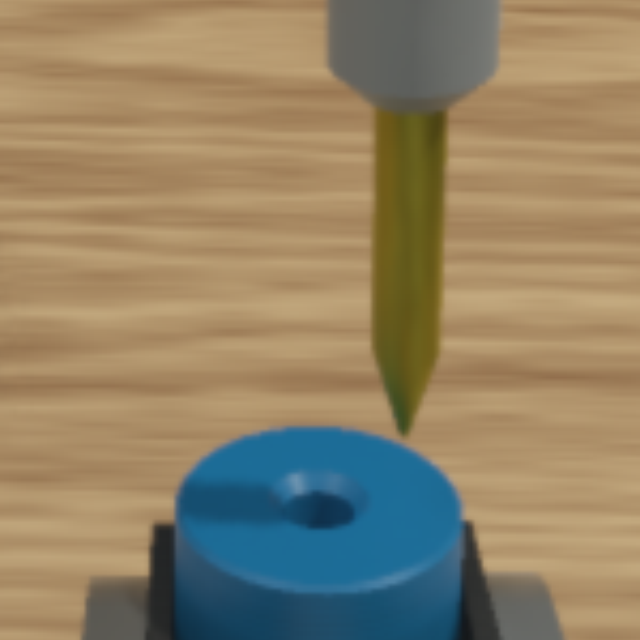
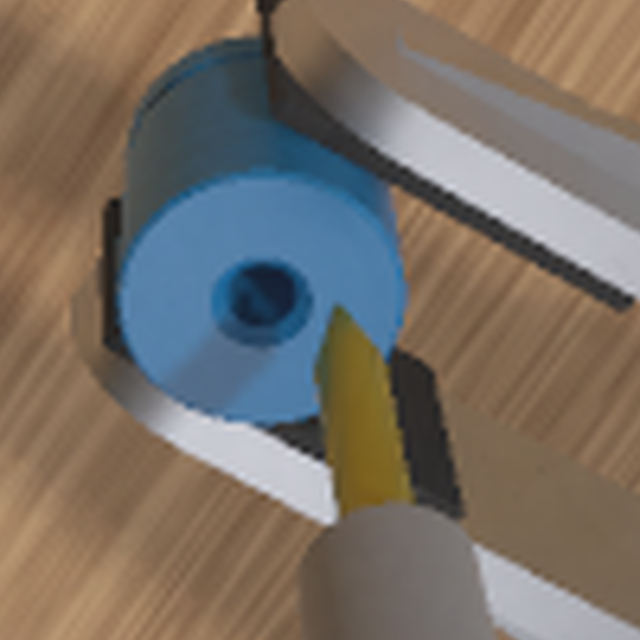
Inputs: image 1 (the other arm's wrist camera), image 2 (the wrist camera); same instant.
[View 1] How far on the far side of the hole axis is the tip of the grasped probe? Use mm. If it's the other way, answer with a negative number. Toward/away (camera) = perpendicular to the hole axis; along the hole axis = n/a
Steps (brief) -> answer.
View 1: leading end at (404, 434), hole at (318, 499)
View 2: leading end at (338, 307), hole at (261, 303)
Let g be the gap along the axis, d the offset away from view 1's camera, and s the offset to the right in view 1
s ≈ 5.6 mm
In view 1 it looks 4.3 mm out along the axis: 0.84 g + 0.55 d - 0.01 s = 4.3
In view 2 it looks 0.5 mm out along the axis: 0.5 g - 0.57 d - 0.65 s = 0.5
Solving: g = 6.3 mm, d = -1.7 mm
Answer: -1.7
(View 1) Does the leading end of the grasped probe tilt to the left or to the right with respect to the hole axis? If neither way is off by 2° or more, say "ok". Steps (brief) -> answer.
Leading end at (404, 434)
20 mm back along its center line: (409, 164)
If it were straight, that would be at (415, 152)
The difference has a component of 5.8 px to the left
At about 16.13 px/mm, that's 5.8 / 16.13 = 0.4 mm
Its rear end leans asin(0.4 / 20) = 1° that way, so its leading end points to the right
Answer: ok
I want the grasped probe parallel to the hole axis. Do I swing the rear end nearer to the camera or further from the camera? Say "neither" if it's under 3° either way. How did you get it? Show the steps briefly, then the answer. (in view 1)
Leading end at (404, 434)
20 mm back along its center line: (409, 164)
If it were straight, that would be at (415, 152)
The difference has a component of 11.0 px nearer to the camera
At about 6.08 px/mm, that's 11.0 / 6.08 = 1.8 mm
Its rear end leans asin(1.8 / 20) = 5° that way, so its leading end points further from the camera
Answer: further
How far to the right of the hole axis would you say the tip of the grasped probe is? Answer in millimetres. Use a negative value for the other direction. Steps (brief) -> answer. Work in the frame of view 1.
Leading end at (404, 434), hole at (318, 499)
Gap along the axis ≈ 6.4 mm
Pushed straight in, it lands at (400, 518)
Its miss has a component of 82.8 px to the right
Scale that way ≈ 14.8 px/mm
Offset = 82.8 / 14.8 = 5.6 mm
Answer: 5.6
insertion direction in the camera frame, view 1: [-0.01, 0.96, 0.29]
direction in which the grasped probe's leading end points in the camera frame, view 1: [0.02, 0.93, 0.37]
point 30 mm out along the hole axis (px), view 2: (271, 565)
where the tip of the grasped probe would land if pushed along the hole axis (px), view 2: (333, 260)
